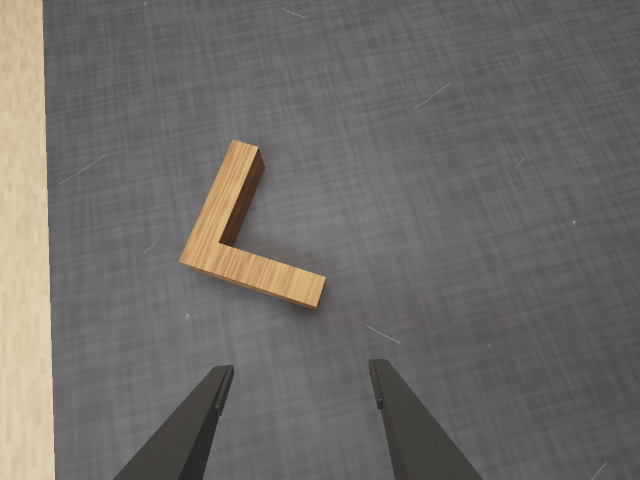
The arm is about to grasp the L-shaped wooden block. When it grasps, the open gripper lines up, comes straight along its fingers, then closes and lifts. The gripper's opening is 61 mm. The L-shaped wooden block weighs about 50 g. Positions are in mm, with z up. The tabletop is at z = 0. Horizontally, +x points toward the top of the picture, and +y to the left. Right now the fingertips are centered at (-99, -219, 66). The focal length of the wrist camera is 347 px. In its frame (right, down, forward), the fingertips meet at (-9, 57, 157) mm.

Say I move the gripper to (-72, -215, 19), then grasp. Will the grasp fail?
Yes
